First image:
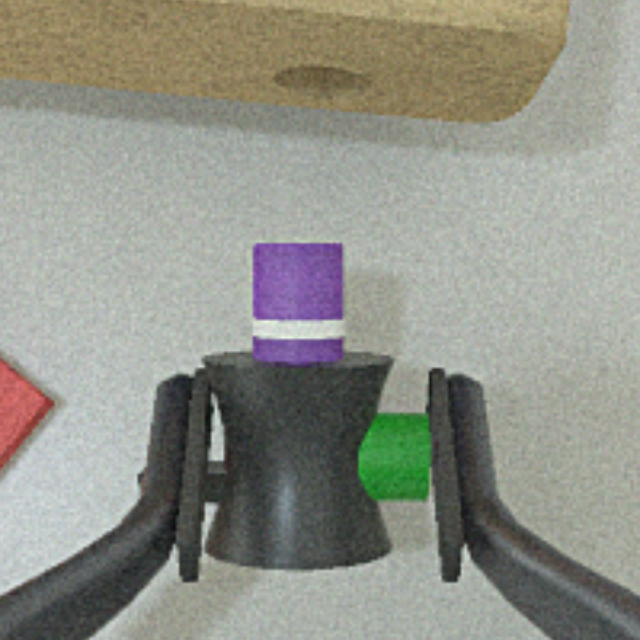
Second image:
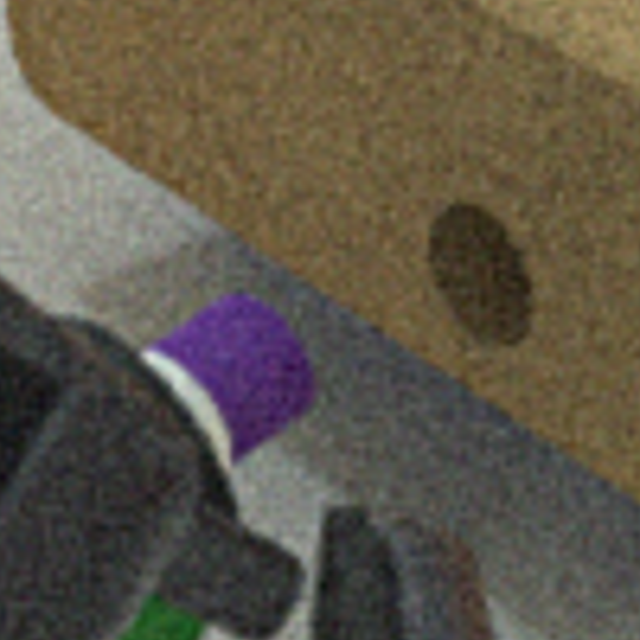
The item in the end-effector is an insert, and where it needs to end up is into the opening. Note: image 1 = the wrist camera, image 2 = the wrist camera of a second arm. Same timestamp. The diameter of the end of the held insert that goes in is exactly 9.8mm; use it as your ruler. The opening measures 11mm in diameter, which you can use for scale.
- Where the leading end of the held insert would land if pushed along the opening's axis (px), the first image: (314, 81)
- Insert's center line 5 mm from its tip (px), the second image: (212, 391)
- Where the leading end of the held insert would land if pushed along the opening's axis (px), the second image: (468, 268)
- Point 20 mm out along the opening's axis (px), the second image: (247, 374)
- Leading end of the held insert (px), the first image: (298, 243)
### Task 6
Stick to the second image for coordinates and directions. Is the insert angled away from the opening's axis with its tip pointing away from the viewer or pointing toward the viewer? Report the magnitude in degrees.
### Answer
3° toward
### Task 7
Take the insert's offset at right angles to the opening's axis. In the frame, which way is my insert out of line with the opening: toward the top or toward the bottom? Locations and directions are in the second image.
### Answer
top
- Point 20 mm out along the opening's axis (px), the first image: (307, 268)
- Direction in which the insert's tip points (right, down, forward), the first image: [0.00, -0.99, -0.14]
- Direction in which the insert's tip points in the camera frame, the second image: [0.77, -0.55, 0.33]
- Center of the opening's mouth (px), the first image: (324, 83)
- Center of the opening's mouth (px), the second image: (479, 277)
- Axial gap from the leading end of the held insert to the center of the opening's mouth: 17 mm
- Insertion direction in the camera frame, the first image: [0.09, -0.99, 0.05]
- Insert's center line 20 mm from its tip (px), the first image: (298, 429)
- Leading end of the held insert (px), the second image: (267, 352)
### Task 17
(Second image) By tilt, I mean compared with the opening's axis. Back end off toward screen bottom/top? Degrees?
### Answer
Toward screen bottom, 12°
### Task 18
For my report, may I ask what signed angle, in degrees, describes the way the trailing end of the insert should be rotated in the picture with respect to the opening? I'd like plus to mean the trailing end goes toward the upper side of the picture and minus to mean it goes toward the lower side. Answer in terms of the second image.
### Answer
+12°
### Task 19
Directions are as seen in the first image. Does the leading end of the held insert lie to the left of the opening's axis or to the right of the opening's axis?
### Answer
Left
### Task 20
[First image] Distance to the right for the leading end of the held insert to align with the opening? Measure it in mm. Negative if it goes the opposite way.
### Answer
1
